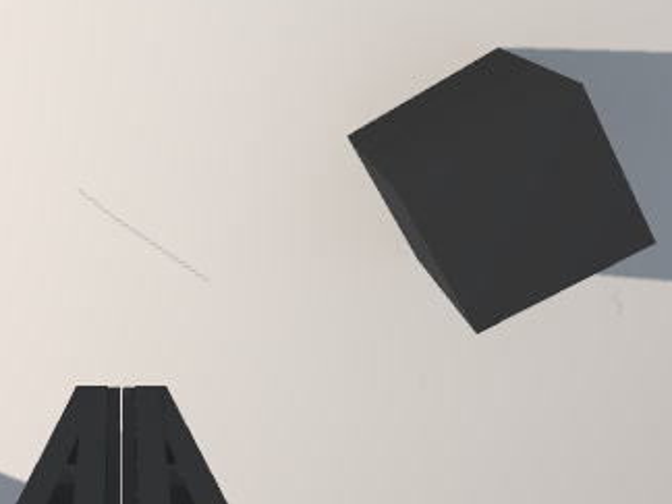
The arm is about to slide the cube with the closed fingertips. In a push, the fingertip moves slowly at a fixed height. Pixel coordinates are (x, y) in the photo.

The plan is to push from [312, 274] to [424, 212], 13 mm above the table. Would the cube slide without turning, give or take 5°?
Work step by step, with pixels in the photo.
In the photo, it goes mostly right.
The center of mass is at [487, 184]. Projected to the push's height, it's at [482, 180].
The push's line passes through the center of mass.
Pushing right, through the center of mass, slides it with almost no turn.
Answer: Yes
